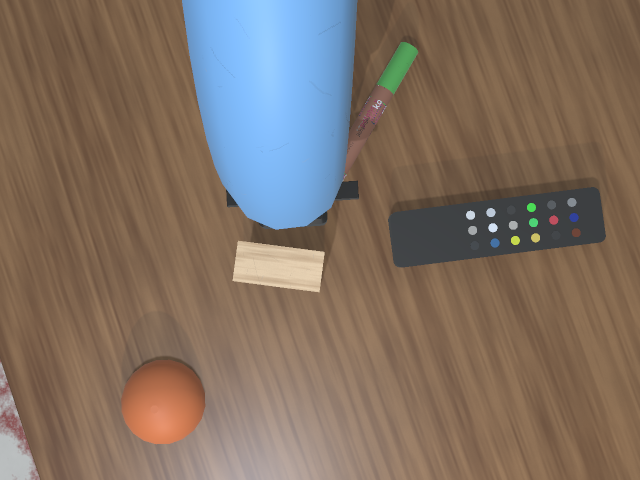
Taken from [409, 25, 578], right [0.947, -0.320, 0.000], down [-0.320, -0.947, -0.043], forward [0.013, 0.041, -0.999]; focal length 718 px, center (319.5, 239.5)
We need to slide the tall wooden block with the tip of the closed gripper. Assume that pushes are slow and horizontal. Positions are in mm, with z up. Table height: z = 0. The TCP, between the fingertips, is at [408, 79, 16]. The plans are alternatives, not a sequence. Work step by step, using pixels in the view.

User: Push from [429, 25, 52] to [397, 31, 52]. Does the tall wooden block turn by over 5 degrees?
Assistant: Center of mass: [281, 266]
Path: [345, 262] to [302, 268]
Looking along the push, its line passes 4 mm left of the center of mass.
That leaves almost no lever to turn it.
Answer: No.

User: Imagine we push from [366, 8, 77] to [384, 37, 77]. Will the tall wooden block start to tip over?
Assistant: Center of mass: [281, 266]
Path: [268, 314] to [280, 267]
The push is 77 mm up, and the edge of the base is 14 mm past the center of mass.
Tipping takes table friction over about 0.2, and most tables have more.
Answer: Yes.

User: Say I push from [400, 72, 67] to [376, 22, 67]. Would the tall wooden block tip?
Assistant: Center of mass: [281, 266]
Path: [286, 213] to [276, 290]
The push is 67 mm up, and the edge of the base is 14 mm past the center of mass.
Tipping takes table friction over about 0.2, and most tables have more.
Answer: Yes

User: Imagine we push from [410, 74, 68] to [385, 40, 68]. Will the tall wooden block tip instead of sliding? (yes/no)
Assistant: Center of mass: [281, 266]
Path: [299, 205] to [281, 262]
The push is 68 mm up, and the edge of the base is 14 mm past the center of mass.
Tipping takes table friction over about 0.2, and most tables have more.
Answer: yes
